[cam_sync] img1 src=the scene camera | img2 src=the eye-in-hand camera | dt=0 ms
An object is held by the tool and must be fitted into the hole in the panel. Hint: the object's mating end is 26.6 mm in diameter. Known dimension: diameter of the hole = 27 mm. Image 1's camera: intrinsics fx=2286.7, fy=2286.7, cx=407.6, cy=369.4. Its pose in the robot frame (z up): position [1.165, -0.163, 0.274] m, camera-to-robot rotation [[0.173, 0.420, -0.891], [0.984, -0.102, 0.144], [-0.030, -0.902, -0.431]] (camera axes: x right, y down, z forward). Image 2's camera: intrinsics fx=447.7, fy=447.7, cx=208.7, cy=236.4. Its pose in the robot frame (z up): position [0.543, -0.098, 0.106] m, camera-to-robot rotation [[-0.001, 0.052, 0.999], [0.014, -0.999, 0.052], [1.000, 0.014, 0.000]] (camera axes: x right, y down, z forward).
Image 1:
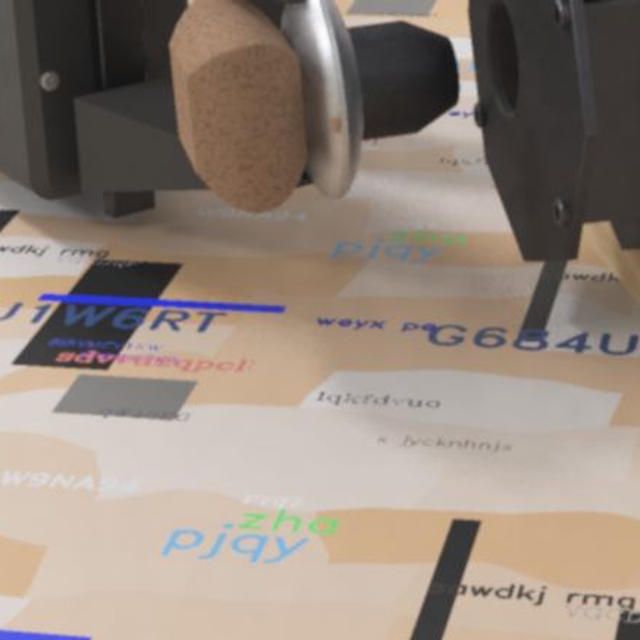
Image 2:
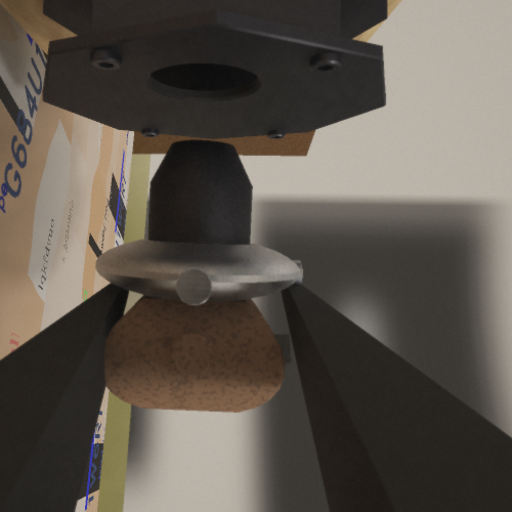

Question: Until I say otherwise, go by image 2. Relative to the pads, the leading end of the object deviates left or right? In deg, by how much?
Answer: 2 deg right

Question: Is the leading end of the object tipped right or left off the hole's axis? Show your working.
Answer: Leading end at (203, 146)
50 mm back along its center line: (195, 337)
If it were straight, that would be at (200, 338)
The difference has a component of 5.6 px left
At about 3.83 px/mm, that's 5.6 / 3.83 = 1.5 mm
Its back end leans asin(1.5 / 50) = 2° that way, so its leading end points right
Final answer: Right

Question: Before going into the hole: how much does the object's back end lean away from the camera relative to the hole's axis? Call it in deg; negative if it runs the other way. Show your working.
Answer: Leading end at (203, 146)
50 mm back along its center line: (195, 337)
If it were straight, that would be at (200, 338)
The difference has a component of 0.2 px away from the camera
At about 0.92 px/mm, that's 0.2 / 0.92 = 0.2 mm
Its back end leans asin(0.2 / 50) = 0° that way
Final answer: 0

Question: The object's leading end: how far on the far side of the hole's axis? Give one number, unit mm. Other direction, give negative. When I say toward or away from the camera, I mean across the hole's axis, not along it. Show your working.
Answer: Image 2: leading end at (203, 146), hole at (203, 84)
Image 1: leading end at (450, 71), hole at (502, 58)
Let g be the gap along the axis, d the offset away from image 2's camera, and s the offset to the right in image 2
s ≈ 0.1 mm
In image 2 it looks 15.1 mm out along the axis: 0.95 g + 0.31 d = 15.1
In image 1 it looks 12.4 mm out along the axis: 0.97 g - 0.24 d - 0.09 s = 12.4
Solving: g = 14.1 mm, d = 5.4 mm
Final answer: 5.4
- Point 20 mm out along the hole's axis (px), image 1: (420, 67)
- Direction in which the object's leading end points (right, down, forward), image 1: [0.97, -0.16, 0.19]
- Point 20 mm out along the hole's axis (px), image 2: (202, 165)
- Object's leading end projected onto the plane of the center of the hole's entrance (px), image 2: (203, 91)
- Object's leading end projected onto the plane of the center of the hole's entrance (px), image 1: (508, 65)
